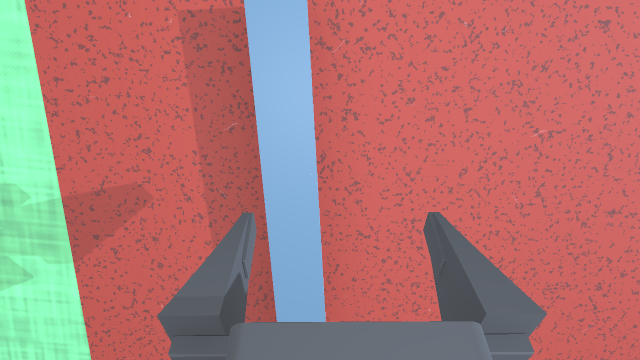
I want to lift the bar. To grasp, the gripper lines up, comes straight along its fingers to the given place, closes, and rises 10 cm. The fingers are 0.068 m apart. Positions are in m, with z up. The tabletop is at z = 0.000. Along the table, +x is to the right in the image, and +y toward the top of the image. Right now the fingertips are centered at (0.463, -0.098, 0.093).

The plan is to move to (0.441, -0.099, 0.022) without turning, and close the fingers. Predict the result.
It's held firmly, and lifts cleanly.

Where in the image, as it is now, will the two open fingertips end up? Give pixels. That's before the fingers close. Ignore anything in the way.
(236, 174) and (353, 174)

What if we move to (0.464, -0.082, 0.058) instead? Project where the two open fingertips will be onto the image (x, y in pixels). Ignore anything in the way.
(267, 161) and (410, 161)

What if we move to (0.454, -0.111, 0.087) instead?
(236, 244) and (396, 243)

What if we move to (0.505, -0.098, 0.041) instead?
(348, 181) and (475, 181)

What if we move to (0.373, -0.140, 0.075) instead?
(75, 288) and (219, 287)
